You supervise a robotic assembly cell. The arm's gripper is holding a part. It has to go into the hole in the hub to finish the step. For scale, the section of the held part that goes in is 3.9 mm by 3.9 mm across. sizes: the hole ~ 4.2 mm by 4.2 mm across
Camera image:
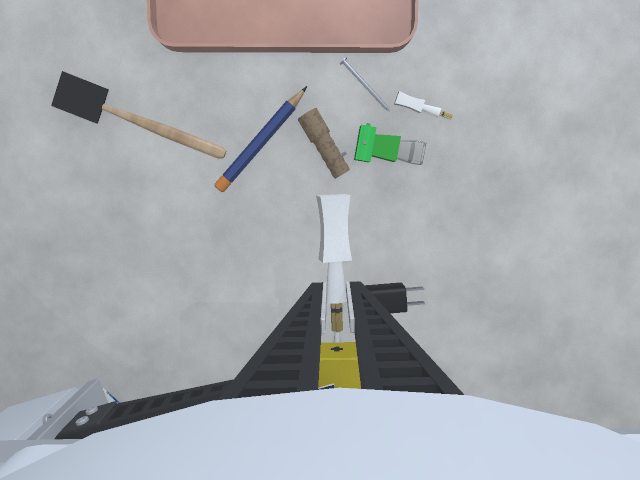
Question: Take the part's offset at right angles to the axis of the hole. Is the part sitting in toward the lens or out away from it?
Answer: out
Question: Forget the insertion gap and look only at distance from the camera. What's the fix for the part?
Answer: Move it toward the camera.
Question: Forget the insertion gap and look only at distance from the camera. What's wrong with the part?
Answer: Too far from the camera.
